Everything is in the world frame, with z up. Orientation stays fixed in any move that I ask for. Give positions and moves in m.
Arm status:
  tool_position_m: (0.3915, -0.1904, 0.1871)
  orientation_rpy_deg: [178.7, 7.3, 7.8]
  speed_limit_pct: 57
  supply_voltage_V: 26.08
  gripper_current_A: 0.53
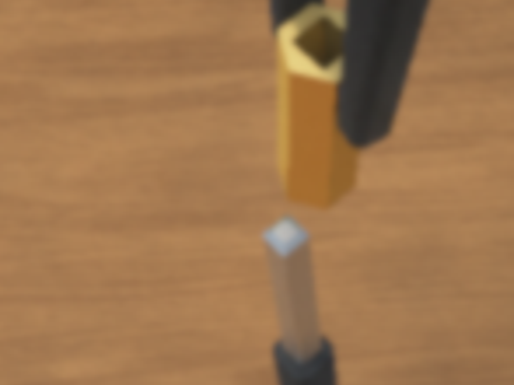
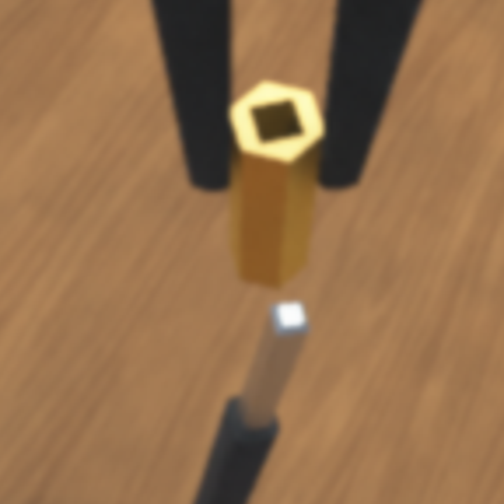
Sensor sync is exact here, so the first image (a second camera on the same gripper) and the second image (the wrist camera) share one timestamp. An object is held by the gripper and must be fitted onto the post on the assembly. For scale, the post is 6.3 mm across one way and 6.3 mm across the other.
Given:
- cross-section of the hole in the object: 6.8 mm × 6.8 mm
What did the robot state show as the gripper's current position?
(0.3915, -0.1904, 0.1871)
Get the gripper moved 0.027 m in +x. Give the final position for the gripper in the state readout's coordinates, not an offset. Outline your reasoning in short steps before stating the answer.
Now at (0.3915, -0.1904, 0.1871)
Move by (0.0270, 0.0000, 0.0000)
x: 0.3915 + 0.0270 = 0.4185
y: -0.1904 + 0.0000 = -0.1904
z: 0.1871 + 0.0000 = 0.1871
=> (0.4185, -0.1904, 0.1871)
